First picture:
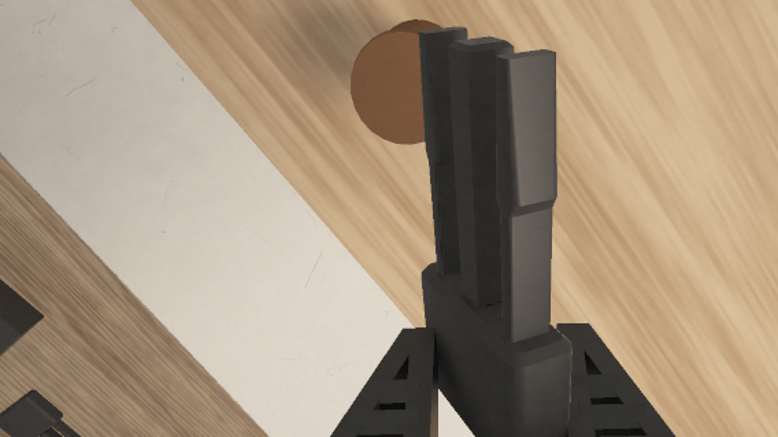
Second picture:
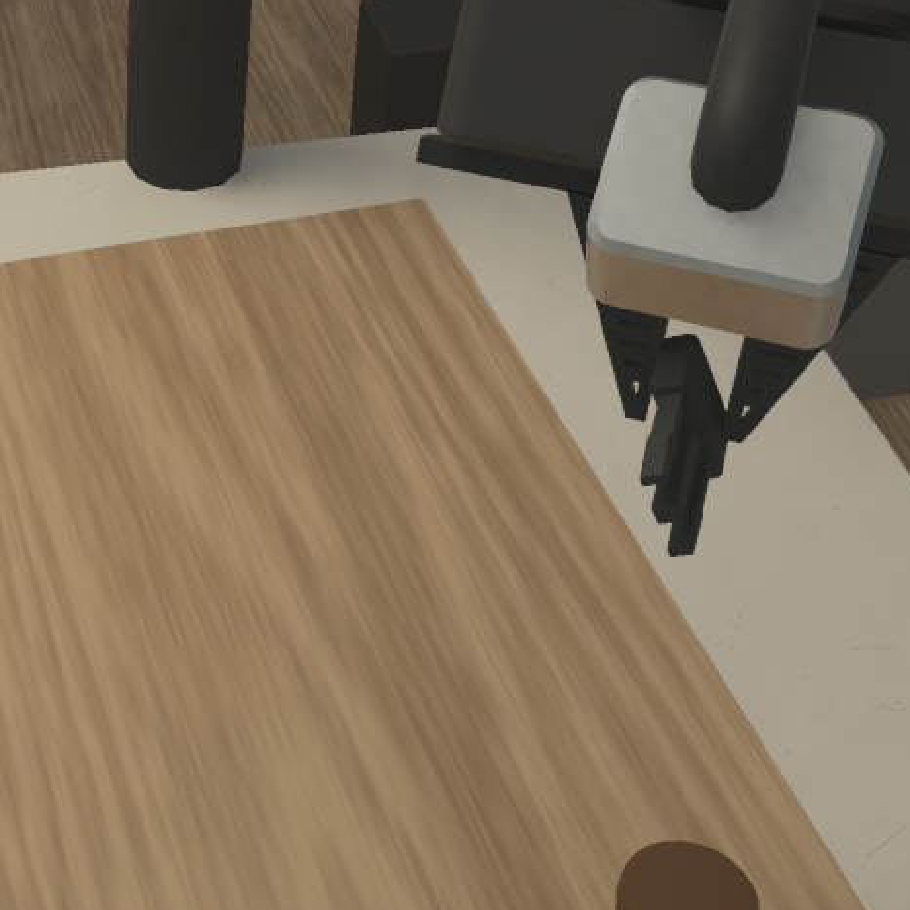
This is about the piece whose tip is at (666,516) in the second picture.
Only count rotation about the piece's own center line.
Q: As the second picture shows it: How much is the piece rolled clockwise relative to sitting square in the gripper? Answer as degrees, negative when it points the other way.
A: -27
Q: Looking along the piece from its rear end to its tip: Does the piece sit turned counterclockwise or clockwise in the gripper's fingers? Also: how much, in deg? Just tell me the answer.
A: 27 degrees clockwise
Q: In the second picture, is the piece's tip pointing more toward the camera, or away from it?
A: Toward
